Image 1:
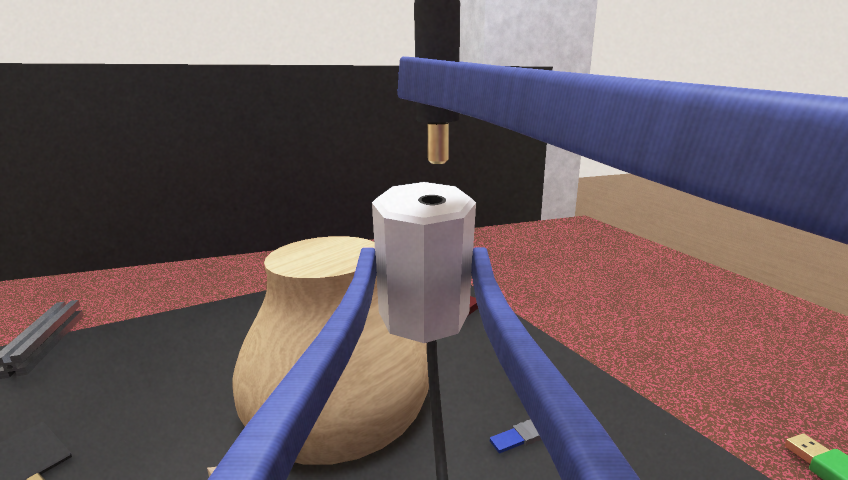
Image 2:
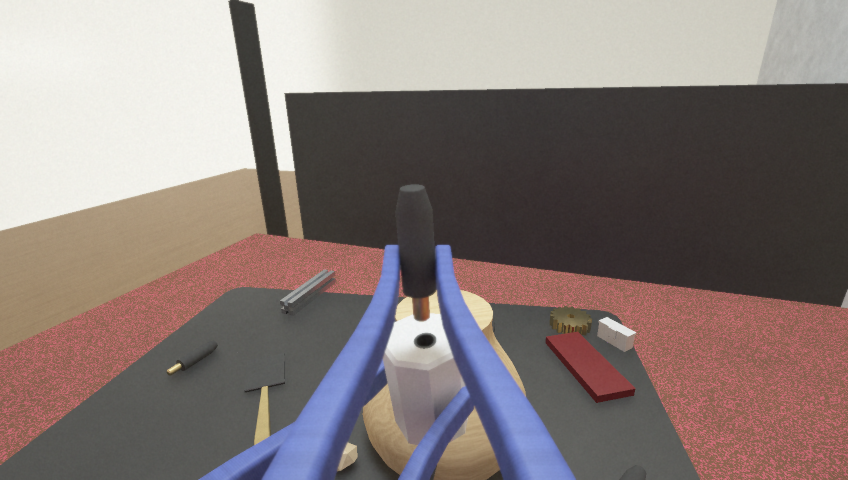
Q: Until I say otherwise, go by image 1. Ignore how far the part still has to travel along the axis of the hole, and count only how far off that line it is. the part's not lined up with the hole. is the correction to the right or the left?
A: to the left
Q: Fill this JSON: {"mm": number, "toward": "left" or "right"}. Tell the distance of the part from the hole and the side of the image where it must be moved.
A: {"mm": 1.5, "toward": "left"}
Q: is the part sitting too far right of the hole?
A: yes
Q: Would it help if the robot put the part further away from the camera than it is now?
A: Yes
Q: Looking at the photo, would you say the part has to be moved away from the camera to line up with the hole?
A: Yes
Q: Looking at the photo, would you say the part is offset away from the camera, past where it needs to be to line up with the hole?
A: No
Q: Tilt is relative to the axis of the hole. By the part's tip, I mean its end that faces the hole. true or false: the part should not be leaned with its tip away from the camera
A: false
